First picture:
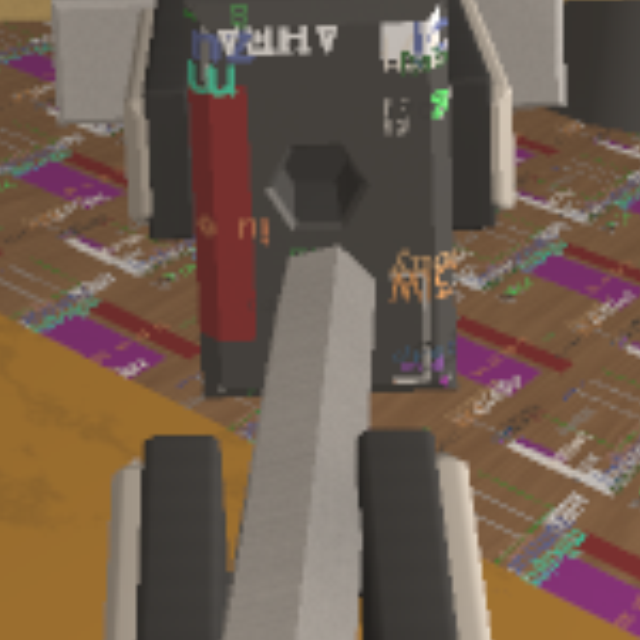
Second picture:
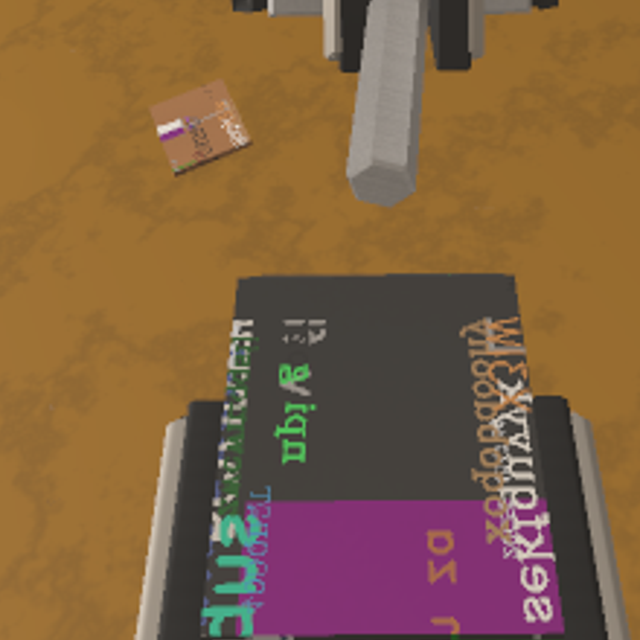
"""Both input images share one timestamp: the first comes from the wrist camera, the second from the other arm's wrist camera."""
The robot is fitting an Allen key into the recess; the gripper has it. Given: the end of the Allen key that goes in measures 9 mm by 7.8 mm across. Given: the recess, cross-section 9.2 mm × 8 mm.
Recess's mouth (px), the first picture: (317,187)
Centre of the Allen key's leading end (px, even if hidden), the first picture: (327,290)
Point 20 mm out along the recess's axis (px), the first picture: (326,279)
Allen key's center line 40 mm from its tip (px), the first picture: (296,553)
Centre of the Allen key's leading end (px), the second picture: (380,186)
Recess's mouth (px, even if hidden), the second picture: (383,386)
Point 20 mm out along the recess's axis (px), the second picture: (380,240)
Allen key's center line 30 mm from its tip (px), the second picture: (396,27)
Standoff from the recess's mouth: 26.7 mm
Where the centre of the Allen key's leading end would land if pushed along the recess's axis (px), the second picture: (384,372)
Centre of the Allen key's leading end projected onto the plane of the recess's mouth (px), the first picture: (314,166)

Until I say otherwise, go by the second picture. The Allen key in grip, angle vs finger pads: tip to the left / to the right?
Left

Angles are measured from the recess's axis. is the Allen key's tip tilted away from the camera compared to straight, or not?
yes

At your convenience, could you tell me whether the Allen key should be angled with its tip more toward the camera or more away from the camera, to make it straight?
Toward

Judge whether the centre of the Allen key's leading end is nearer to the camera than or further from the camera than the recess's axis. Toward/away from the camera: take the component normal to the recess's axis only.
Nearer

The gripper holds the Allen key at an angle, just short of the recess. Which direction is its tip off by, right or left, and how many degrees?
Left, 5 degrees

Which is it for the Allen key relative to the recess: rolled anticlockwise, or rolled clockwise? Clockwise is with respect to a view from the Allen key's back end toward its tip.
Anticlockwise
